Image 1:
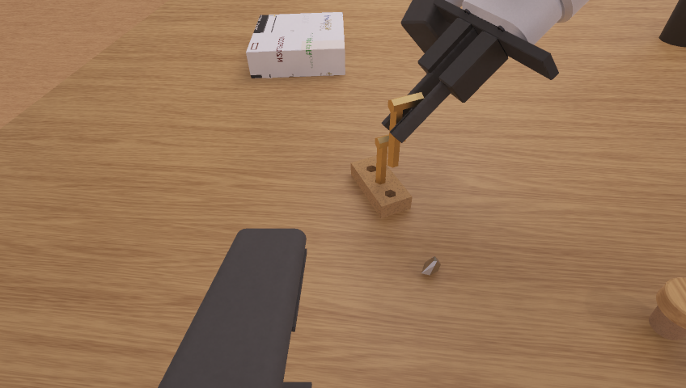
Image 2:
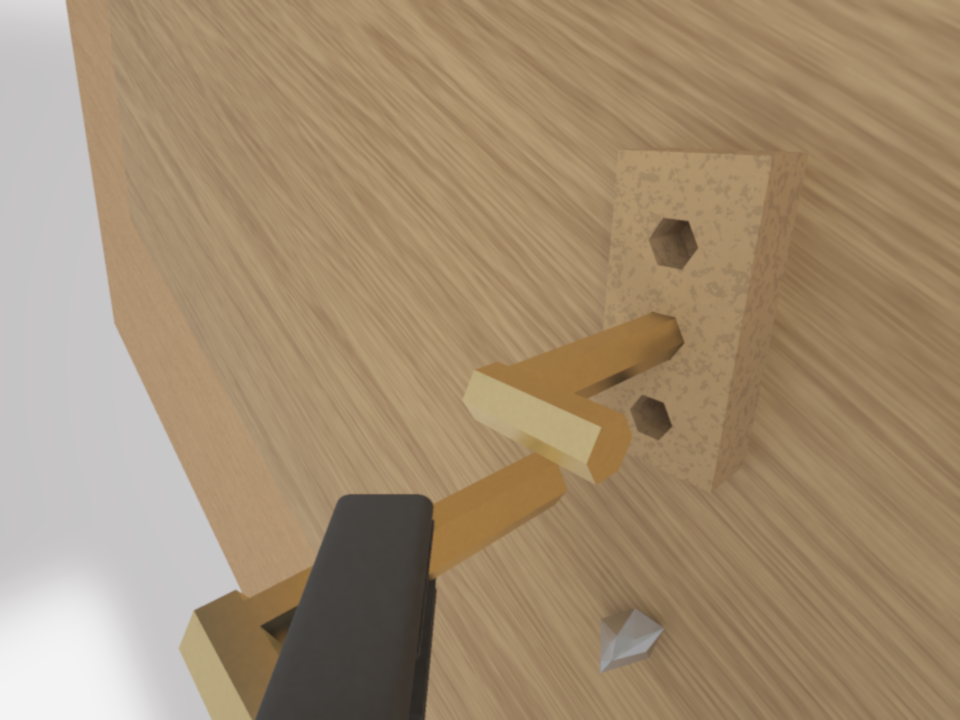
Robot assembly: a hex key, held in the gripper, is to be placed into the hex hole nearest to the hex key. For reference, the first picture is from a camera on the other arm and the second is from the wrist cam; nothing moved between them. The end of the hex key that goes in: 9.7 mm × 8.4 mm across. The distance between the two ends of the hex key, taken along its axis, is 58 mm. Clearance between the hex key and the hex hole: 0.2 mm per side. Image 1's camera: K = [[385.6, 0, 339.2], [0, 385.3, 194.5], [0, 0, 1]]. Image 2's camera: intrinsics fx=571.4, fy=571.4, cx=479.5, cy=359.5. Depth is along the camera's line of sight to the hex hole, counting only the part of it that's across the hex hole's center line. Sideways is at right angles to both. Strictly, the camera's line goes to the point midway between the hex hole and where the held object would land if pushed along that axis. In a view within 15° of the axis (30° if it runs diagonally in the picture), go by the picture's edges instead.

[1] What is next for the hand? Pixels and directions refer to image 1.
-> It's lined up and straight, so slide it straight in.
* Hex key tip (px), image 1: (392, 164)
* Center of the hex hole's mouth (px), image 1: (390, 193)
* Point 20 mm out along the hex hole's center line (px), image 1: (391, 175)
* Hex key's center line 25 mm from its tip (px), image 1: (394, 138)
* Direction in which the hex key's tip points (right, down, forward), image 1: [0.04, 0.72, 0.69]
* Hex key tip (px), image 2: (547, 476)
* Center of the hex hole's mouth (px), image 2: (650, 417)
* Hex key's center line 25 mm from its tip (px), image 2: (431, 542)
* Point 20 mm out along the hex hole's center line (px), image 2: (589, 452)
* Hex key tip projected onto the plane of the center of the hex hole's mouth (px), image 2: (651, 417)
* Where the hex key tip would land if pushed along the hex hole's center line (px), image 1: (390, 193)

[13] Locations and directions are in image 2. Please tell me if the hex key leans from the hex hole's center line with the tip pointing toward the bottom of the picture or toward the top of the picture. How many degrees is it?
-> 0°

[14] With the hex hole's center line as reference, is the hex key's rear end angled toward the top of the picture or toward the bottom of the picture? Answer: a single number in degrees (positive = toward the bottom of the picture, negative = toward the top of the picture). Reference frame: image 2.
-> 0

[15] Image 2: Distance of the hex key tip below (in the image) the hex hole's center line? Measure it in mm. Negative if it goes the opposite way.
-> 0.1
